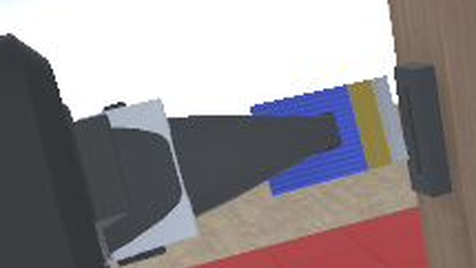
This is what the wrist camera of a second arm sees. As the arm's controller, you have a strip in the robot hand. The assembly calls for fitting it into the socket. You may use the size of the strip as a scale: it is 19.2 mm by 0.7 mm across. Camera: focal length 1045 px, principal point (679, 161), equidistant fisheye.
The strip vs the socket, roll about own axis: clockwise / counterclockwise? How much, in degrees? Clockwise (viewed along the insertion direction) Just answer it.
counterclockwise, 16°
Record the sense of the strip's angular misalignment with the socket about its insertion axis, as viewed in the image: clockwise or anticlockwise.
anticlockwise
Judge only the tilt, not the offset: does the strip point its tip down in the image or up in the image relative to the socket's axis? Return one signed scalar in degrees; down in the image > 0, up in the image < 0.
1
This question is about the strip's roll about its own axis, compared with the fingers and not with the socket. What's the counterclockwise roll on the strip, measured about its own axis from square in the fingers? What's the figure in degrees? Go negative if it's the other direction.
0
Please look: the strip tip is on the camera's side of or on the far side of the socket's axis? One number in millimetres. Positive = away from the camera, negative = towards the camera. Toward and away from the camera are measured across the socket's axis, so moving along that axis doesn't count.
1.6
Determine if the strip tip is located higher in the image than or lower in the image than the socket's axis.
higher
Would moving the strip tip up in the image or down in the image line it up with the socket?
down
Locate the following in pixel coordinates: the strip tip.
(397, 117)
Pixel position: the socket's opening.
(412, 132)
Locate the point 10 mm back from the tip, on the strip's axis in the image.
(356, 127)
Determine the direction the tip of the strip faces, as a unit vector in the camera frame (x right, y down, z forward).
[0.73, -0.23, 0.64]
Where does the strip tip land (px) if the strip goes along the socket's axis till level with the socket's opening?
(404, 115)
